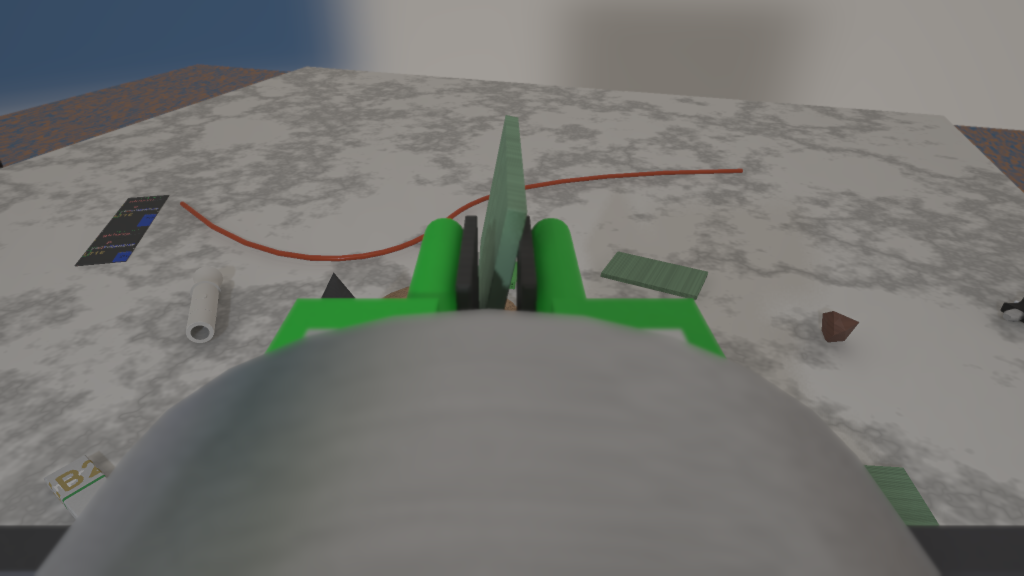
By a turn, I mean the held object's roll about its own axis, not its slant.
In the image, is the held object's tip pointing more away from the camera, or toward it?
Away
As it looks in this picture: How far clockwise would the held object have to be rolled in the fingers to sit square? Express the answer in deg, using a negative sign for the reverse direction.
-11
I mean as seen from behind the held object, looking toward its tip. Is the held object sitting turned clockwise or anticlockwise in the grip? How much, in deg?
Clockwise, 11°
